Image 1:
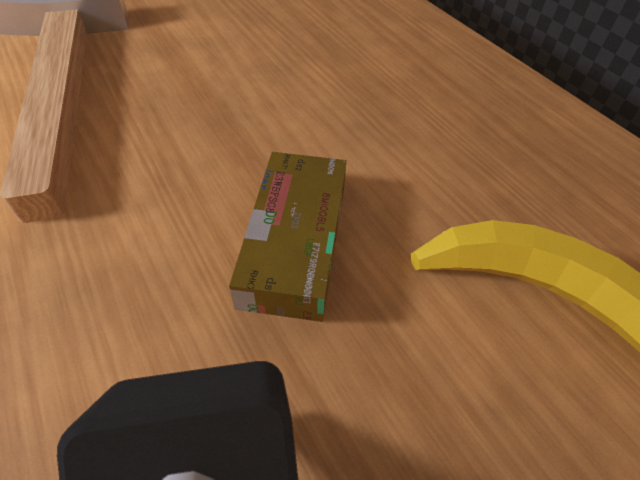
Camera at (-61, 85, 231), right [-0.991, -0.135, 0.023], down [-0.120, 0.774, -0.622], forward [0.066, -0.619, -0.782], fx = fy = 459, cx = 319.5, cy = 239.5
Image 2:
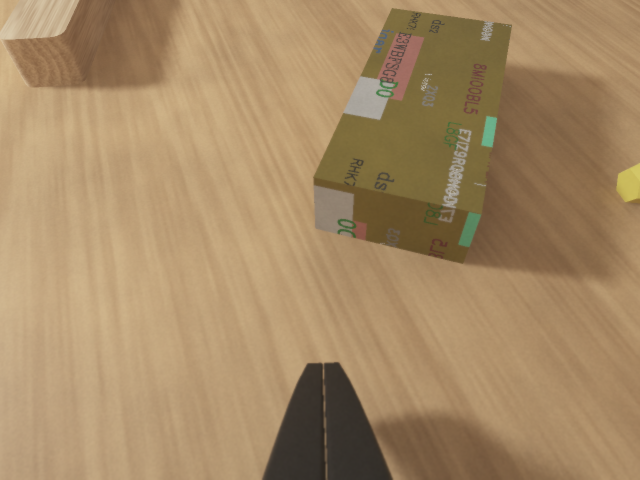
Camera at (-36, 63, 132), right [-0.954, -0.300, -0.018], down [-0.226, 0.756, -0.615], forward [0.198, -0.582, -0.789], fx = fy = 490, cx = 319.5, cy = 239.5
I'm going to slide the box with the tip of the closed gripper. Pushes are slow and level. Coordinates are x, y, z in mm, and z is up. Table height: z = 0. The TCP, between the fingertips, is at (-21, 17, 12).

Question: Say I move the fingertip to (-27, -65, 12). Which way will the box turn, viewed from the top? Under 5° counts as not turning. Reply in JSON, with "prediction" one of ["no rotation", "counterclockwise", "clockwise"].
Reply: {"prediction": "no rotation"}
